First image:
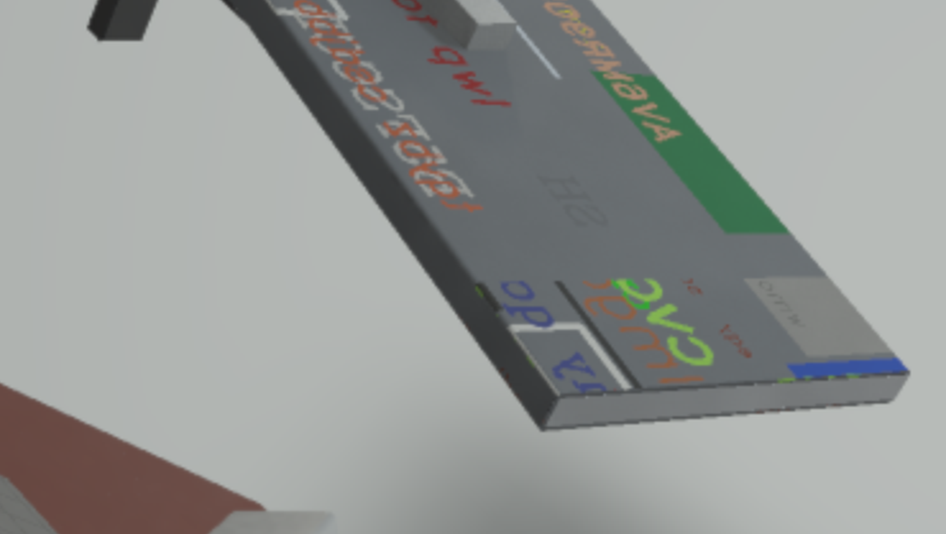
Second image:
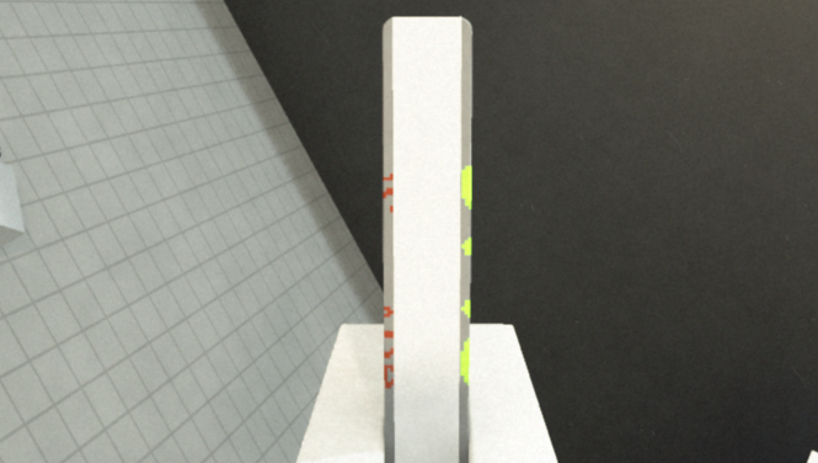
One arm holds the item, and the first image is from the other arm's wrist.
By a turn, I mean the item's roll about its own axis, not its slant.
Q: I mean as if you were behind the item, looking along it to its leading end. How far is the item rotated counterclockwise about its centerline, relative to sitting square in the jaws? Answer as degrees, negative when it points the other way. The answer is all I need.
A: 0
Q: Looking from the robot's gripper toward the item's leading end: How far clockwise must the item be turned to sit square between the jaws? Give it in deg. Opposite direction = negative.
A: 0
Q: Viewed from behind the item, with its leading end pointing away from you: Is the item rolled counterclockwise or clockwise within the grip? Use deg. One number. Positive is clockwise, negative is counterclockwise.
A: 0
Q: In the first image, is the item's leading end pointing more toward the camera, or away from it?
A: Toward
